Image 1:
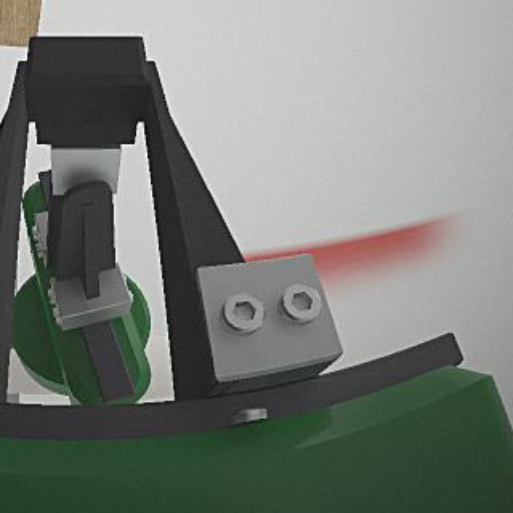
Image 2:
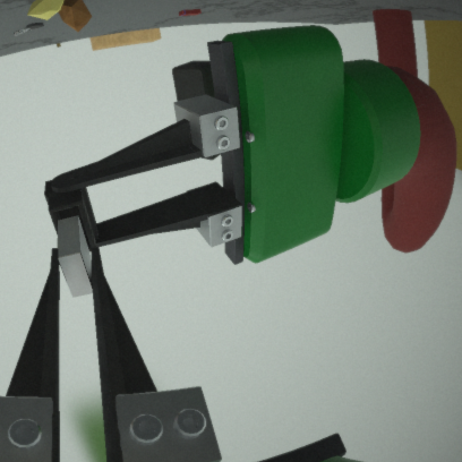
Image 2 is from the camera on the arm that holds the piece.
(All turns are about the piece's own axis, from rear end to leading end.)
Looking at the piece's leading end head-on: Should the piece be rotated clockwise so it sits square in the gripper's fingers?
No
